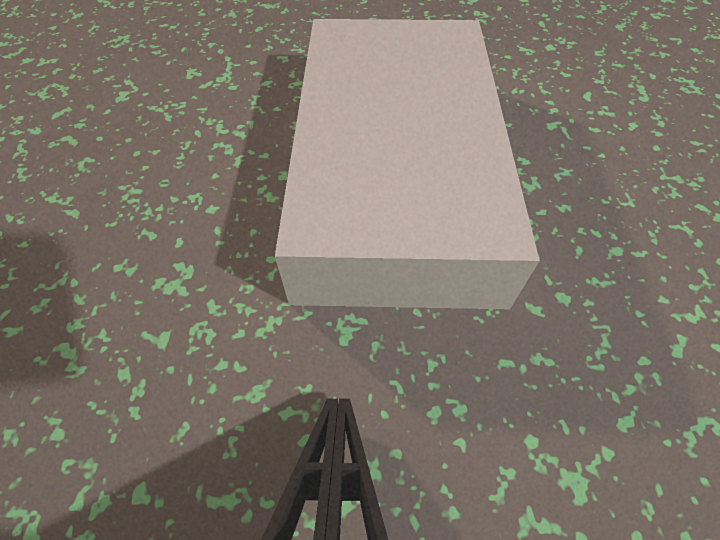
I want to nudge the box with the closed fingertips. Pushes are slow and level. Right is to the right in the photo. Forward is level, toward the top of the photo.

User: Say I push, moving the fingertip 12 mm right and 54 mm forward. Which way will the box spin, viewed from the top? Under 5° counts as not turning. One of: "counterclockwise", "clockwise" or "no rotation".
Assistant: no rotation

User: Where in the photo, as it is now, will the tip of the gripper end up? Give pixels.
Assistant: [385, 224]

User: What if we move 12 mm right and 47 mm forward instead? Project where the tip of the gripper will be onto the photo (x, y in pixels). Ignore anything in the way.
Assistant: [384, 243]
